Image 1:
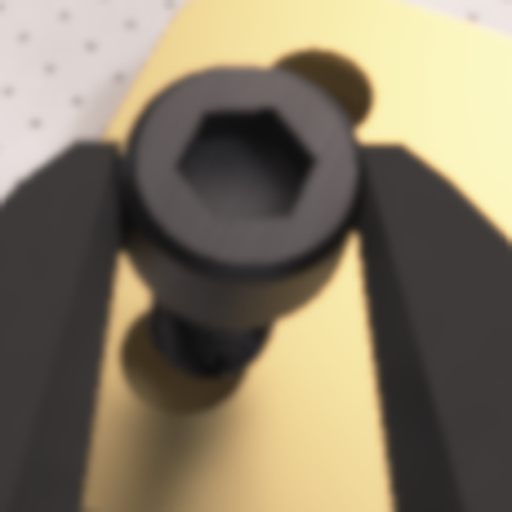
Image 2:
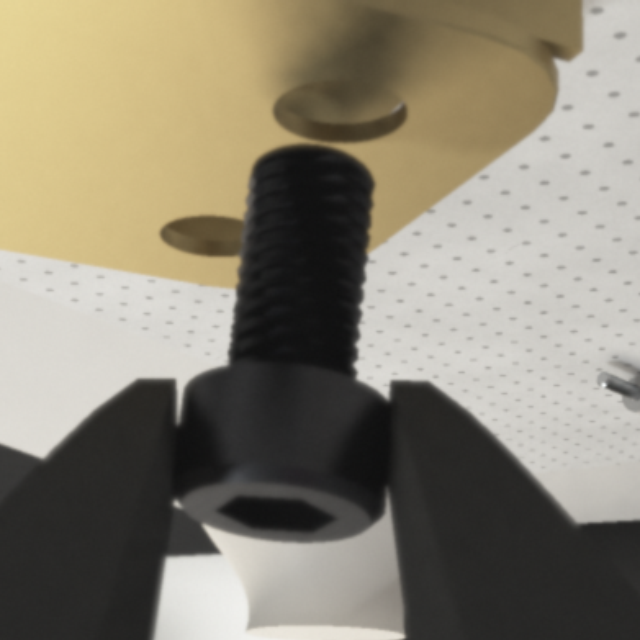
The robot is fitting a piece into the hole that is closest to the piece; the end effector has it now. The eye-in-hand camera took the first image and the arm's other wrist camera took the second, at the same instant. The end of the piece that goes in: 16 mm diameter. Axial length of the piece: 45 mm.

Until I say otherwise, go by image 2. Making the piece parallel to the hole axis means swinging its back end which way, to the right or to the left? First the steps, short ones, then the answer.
Tip at (312, 176)
30 mm back along its center line: (288, 396)
If it were straight, that would be at (305, 407)
The difference has a component of 16.6 px to the left
At about 8.41 px/mm, that's 16.6 / 8.41 = 2.0 mm
Its back end leans asin(2.0 / 30) = 4° that way, so its tip points to the right
=> right

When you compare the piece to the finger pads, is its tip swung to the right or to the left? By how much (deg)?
5° right

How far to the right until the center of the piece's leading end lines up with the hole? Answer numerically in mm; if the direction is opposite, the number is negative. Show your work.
Tip at (312, 176), hole at (340, 113)
Gap along the axis ≈ 8.6 mm
Pushed straight in, it lands at (314, 112)
Its miss has a component of 25.7 px to the left
Scale that way ≈ 7.91 px/mm
Offset = 25.7 / 7.91 = 3.2 mm
=> 3.2

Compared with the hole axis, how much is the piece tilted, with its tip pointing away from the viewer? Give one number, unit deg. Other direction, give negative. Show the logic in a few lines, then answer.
If it were straight, the piece would be seen about 65° from end-on
It's seen about 58° from end-on
Its back end leans 65 - 58 = 7° toward the viewer, so its tip points away from the viewer
=> 7

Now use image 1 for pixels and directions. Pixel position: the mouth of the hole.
(184, 354)

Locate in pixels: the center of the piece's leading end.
(210, 323)

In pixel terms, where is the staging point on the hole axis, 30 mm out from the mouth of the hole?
(184, 235)

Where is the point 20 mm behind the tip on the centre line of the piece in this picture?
(224, 260)

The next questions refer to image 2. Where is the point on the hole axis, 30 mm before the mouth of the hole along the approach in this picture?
(334, 339)

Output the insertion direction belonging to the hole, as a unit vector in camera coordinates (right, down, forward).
[0.03, -0.97, 0.23]

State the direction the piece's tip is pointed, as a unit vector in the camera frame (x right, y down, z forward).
[0.10, -0.93, 0.34]

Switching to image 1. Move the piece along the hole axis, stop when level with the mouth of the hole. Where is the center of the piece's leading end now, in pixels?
(209, 354)

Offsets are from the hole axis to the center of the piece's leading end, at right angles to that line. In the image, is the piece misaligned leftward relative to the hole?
No

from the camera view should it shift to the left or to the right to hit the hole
to the left

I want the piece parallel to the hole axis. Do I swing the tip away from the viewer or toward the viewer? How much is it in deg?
7° toward

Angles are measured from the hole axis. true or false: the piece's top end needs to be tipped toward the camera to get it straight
false
